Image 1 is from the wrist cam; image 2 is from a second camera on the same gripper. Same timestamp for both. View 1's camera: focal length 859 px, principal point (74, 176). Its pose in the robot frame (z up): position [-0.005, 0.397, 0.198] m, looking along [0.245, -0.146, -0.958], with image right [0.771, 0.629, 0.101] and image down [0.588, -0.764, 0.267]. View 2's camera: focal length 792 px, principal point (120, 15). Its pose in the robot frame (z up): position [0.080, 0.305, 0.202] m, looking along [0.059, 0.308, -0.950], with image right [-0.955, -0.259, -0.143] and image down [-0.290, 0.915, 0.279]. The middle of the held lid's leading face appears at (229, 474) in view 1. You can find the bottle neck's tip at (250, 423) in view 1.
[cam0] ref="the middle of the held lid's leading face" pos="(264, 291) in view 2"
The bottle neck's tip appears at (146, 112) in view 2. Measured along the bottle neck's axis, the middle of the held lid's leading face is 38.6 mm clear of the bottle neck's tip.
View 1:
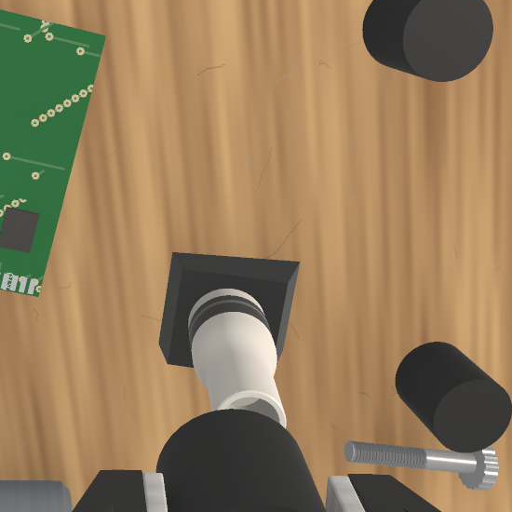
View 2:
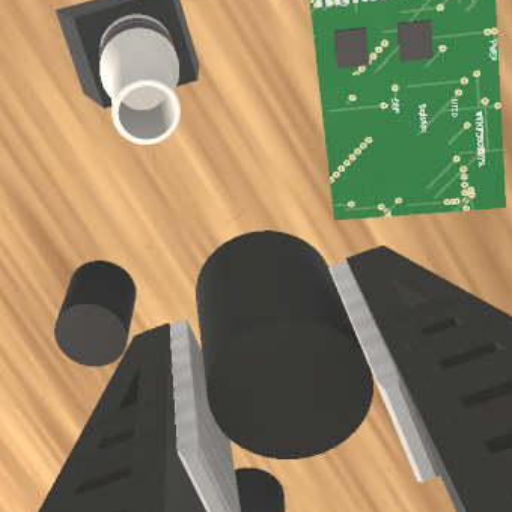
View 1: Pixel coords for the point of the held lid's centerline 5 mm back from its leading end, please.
(236, 499)

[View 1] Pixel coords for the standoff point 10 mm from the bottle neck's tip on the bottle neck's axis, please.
(257, 456)

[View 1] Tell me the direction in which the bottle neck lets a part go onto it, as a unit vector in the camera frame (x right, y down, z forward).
[0.07, -0.25, 0.97]

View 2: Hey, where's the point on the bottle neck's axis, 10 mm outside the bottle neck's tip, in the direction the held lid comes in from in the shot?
(150, 134)

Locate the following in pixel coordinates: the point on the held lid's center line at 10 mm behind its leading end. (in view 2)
(276, 339)

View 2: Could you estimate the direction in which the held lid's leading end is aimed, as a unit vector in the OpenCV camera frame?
[0.02, -0.25, 0.97]

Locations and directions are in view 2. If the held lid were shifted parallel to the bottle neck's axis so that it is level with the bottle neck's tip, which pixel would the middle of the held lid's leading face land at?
(220, 169)

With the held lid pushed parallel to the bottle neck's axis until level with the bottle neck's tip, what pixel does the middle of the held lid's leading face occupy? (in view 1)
(206, 338)

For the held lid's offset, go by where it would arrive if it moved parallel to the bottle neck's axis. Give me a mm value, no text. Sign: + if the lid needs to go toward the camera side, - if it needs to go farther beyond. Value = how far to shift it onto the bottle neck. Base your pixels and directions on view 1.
-17

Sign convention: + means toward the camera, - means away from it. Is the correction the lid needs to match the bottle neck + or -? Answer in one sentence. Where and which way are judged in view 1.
The correction is -.

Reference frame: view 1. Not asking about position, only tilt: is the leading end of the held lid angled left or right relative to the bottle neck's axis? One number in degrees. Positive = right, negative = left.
-3

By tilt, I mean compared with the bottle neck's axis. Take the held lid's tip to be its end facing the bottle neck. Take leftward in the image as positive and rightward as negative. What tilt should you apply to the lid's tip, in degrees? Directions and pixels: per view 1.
-3°
